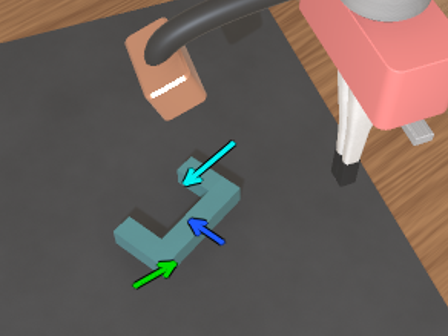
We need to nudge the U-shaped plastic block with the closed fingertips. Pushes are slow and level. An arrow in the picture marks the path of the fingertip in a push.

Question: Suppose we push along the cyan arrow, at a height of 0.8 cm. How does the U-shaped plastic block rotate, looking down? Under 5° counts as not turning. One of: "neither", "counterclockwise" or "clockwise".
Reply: counterclockwise
